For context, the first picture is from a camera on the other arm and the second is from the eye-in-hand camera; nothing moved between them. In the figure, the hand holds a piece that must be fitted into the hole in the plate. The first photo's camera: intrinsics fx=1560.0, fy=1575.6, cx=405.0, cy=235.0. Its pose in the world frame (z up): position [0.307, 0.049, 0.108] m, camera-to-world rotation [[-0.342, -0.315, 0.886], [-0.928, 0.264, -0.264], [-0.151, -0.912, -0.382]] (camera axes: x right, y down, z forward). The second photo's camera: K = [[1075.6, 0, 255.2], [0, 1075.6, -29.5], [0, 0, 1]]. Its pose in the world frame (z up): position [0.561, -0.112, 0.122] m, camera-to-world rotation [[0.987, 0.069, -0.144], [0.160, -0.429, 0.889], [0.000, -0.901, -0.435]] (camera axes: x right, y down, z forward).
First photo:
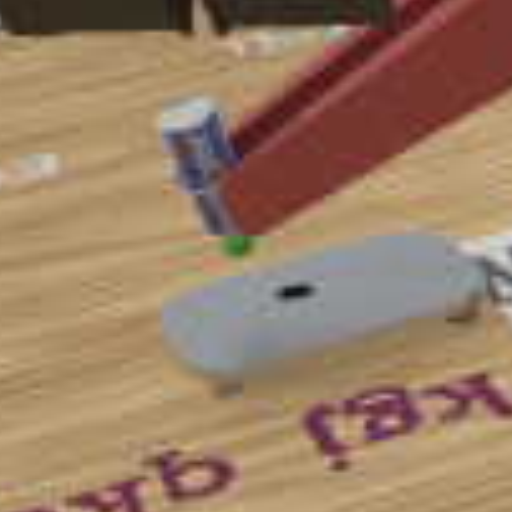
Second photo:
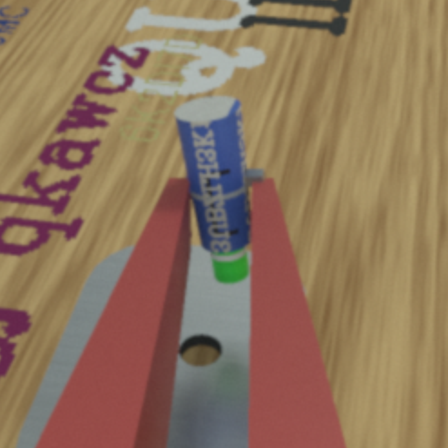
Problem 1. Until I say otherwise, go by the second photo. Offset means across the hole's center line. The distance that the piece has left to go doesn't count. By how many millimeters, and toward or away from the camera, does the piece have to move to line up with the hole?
6 mm toward the camera.
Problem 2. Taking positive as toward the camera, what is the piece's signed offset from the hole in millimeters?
-6 mm
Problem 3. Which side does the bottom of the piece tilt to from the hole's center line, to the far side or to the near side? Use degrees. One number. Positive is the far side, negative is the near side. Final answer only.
-12.1
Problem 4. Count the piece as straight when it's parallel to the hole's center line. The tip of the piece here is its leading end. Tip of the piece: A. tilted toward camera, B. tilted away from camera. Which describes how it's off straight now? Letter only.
A
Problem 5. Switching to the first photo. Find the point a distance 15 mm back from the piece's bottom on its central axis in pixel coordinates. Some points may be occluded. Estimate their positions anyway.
(208, 172)
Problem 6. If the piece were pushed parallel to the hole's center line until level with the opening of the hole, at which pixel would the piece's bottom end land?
(249, 296)
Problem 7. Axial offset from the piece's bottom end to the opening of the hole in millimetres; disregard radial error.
8 mm
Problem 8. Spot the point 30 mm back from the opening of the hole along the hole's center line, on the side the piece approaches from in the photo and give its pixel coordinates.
(260, 116)
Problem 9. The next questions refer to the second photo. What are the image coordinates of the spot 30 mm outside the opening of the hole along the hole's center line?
(195, 179)
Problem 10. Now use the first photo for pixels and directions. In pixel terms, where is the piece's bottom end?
(239, 248)
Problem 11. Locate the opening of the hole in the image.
(294, 292)
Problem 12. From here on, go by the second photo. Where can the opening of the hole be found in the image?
(200, 350)
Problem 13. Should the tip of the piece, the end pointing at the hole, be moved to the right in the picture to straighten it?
No
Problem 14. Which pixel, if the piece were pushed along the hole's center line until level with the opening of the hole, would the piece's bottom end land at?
(232, 319)
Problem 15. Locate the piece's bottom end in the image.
(232, 274)
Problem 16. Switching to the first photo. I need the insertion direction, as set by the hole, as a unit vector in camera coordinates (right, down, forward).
[0.15, 0.91, 0.38]
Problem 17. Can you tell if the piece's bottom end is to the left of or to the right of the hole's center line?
left
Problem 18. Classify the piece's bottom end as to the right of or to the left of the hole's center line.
left
